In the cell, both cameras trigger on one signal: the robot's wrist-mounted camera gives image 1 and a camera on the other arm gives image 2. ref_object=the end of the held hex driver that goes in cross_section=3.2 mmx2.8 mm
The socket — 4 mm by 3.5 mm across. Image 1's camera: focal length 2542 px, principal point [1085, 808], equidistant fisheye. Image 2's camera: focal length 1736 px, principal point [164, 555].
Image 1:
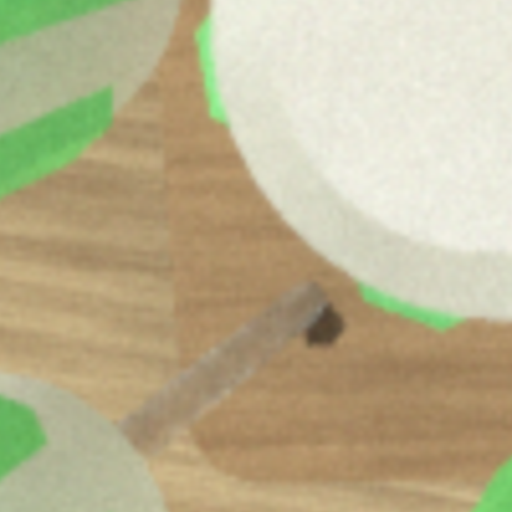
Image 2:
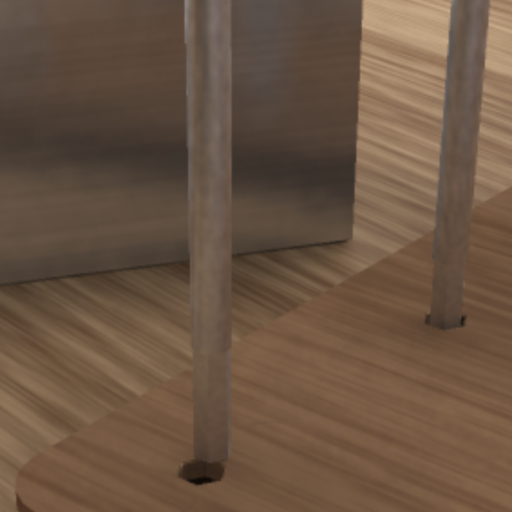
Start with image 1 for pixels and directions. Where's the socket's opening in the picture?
[320, 325]

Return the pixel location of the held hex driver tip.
[309, 299]

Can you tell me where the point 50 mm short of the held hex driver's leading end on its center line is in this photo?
[100, 470]

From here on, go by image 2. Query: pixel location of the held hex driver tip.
[212, 455]

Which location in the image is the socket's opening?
[201, 471]

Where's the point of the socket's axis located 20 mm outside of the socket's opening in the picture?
[199, 242]

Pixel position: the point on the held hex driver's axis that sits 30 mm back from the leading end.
[209, 95]

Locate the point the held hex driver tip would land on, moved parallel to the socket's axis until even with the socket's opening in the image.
[212, 457]

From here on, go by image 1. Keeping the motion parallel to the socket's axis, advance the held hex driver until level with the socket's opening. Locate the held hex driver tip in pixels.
[309, 299]

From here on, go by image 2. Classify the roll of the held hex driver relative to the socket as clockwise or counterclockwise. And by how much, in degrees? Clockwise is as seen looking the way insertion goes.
0 deg

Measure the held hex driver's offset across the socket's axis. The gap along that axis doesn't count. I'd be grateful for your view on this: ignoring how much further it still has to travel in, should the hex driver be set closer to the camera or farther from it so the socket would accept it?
closer

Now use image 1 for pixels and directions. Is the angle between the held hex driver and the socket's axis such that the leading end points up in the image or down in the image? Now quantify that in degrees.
Down, 1 deg
